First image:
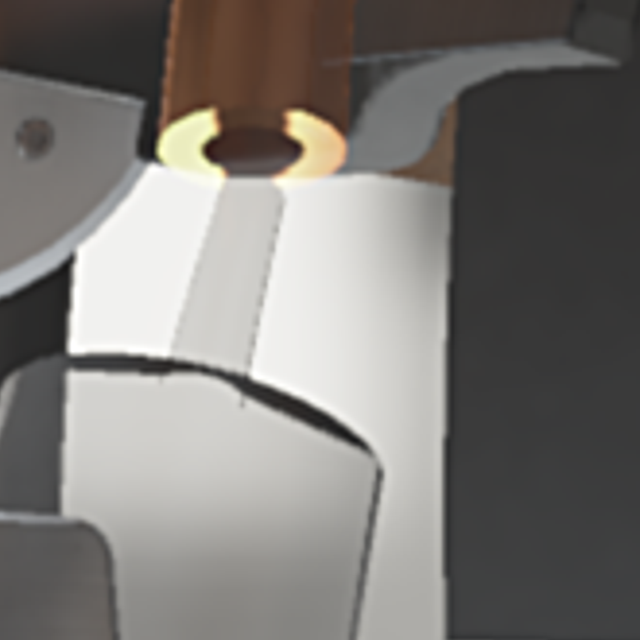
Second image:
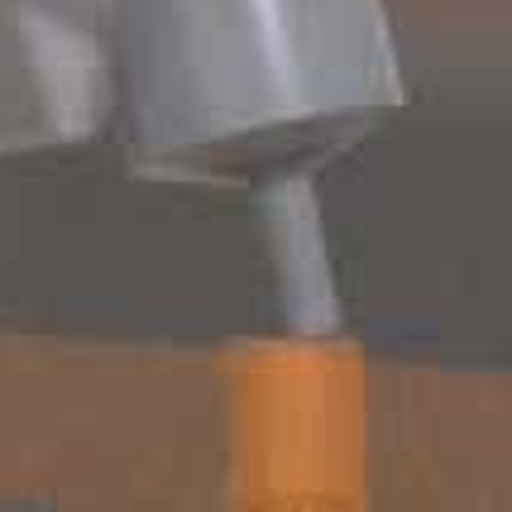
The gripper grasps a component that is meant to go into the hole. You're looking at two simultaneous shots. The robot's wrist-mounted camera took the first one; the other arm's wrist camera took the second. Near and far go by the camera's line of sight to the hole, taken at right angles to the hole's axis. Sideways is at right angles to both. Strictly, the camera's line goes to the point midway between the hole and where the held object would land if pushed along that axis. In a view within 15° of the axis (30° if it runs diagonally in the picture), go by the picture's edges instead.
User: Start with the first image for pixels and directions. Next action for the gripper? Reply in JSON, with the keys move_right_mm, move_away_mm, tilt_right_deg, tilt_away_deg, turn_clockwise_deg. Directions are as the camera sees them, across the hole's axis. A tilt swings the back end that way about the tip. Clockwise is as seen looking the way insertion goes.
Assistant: {"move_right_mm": -0.2, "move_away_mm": -4.1, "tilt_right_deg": 12, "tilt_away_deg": 5, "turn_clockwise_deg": 0}
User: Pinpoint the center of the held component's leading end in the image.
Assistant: (253,191)
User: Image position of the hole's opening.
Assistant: (252,151)
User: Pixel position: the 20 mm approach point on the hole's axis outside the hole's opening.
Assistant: (242,508)
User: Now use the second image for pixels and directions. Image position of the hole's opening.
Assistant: (293,341)
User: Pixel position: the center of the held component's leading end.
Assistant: (315,334)
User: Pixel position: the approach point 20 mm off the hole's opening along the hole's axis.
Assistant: (288,94)
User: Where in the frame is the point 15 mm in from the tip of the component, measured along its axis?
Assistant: (269,148)
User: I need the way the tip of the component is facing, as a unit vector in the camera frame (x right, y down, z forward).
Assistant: [0.24, 0.96, 0.14]
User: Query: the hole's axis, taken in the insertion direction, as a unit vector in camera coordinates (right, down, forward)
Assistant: [0.02, 0.99, 0.15]
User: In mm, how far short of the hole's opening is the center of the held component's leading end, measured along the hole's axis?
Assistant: 0.6 mm
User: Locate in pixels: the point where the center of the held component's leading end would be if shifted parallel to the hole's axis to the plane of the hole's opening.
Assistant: (315,342)
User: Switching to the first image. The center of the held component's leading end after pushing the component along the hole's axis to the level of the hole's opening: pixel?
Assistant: (254,182)
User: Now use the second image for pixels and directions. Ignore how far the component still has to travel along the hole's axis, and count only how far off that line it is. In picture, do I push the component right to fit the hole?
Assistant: No
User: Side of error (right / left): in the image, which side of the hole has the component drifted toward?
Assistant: Right
